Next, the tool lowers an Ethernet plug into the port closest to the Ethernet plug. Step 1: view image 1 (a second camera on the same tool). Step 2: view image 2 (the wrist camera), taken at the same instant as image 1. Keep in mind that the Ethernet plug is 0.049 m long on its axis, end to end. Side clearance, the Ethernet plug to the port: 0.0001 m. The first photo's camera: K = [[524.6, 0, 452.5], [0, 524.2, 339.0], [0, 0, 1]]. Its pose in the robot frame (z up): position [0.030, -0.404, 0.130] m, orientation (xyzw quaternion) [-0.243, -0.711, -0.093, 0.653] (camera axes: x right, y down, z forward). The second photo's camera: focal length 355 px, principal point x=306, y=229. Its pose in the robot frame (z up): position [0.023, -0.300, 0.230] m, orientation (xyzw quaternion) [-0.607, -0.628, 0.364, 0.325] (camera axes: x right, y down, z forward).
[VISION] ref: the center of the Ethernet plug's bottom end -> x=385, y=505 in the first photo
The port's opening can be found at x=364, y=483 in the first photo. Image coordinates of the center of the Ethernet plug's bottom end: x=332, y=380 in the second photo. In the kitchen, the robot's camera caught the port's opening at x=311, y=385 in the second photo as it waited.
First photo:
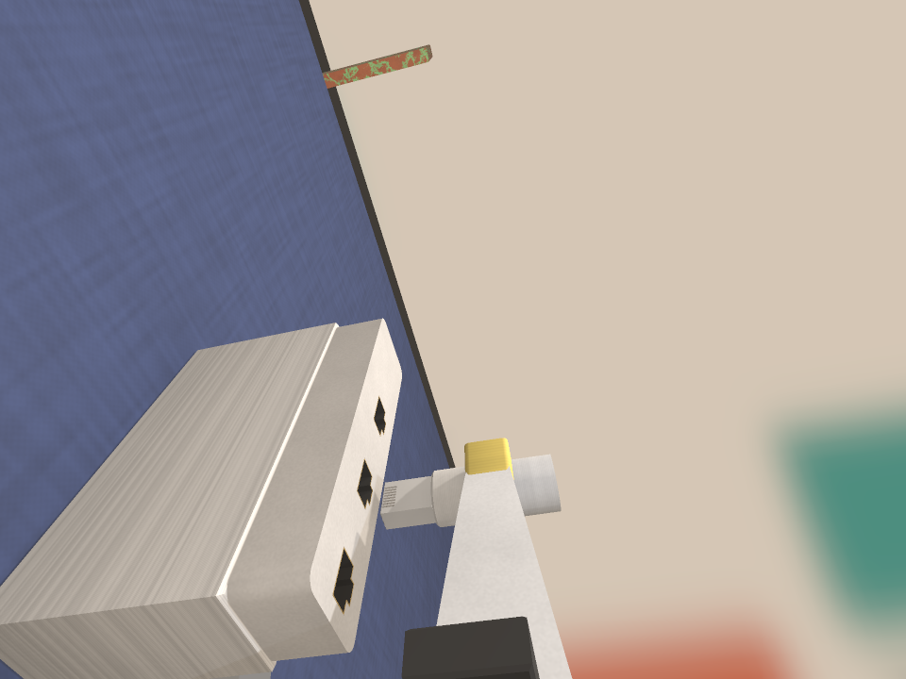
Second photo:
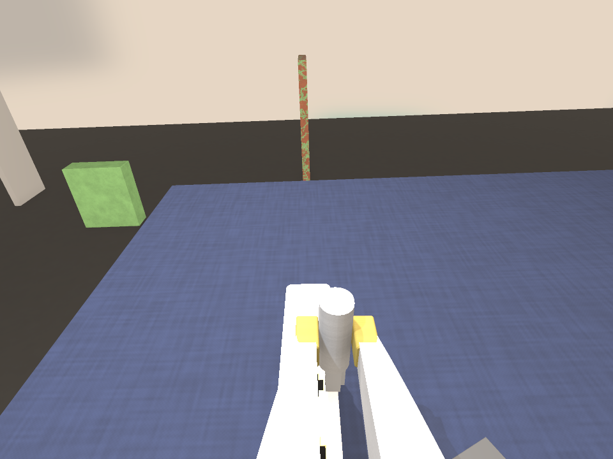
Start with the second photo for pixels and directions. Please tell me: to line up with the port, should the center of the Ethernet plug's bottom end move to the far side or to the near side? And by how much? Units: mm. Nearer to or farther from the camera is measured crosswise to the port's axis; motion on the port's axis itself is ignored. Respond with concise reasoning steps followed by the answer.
The second photo: tip at x=332, y=380, port at x=311, y=385
The first photo: tip at x=385, y=505, port at x=364, y=483
Let g be the gap along the axis, d the offset away from the second photo's camera, and s the offset to the right in the second photo
s ≈ 9.8 mm
In the second photo it looks 1.5 mm out along the axis: 0.57 g + 0.82 d - 0.04 s = 1.5
In the first photo it looks 5.1 mm out along the axis: 0.94 g + 0.24 d + 0.22 s = 5.1
Solving: g = 3.1 mm, d = 0.2 mm
So: Near side, 0.2 mm
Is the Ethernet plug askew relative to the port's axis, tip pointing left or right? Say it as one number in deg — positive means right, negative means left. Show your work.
Tip at x=332, y=380
30 mm back along its center line: x=334, y=335
If it were straight, that would be at x=332, y=336
The difference has a component of 2.4 px right
At about 2.38 px/mm, that's 2.4 / 2.38 = 1.0 mm
Its tail end leans asin(1.0 / 30) = 2° that way, so its tip points left
So: -2
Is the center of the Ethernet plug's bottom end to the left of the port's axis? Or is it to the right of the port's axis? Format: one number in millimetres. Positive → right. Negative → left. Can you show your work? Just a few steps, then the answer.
Tip at x=332, y=380, port at x=311, y=385
Gap along the axis ≈ 3.0 mm
Pushed straight in, it lands at x=332, y=384
Its miss has a component of 20.9 px right
Scale that way ≈ 2.13 px/mm
Offset = 20.9 / 2.13 = 9.8 mm
So: 9.8
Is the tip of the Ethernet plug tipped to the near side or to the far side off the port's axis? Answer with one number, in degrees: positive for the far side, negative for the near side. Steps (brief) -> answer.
Tip at x=332, y=380
30 mm back along its center line: x=334, y=335
If it were straight, that would be at x=332, y=336
The difference has a component of 1.0 px to the far side
At about 1.85 px/mm, that's 1.0 / 1.85 = 0.5 mm
Its tail end leans asin(0.5 / 30) = 1° that way, so its tip points to the near side
So: -1
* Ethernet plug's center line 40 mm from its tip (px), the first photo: x=522, y=486
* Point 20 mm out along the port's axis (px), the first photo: x=433, y=472
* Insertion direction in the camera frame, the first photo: [-0.97, 0.18, 0.13]
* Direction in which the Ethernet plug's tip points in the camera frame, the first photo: [-0.98, 0.17, 0.10]
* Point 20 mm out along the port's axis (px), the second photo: x=309, y=357
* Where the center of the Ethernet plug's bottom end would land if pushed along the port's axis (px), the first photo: x=375, y=507
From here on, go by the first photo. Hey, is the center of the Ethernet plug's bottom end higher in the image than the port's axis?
No
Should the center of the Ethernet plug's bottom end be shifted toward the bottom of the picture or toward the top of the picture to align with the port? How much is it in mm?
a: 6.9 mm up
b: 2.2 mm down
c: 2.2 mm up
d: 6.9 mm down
a
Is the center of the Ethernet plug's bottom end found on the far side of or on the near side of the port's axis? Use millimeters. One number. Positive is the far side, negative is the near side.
7.0
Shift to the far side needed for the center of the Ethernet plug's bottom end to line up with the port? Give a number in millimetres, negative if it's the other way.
-7.0
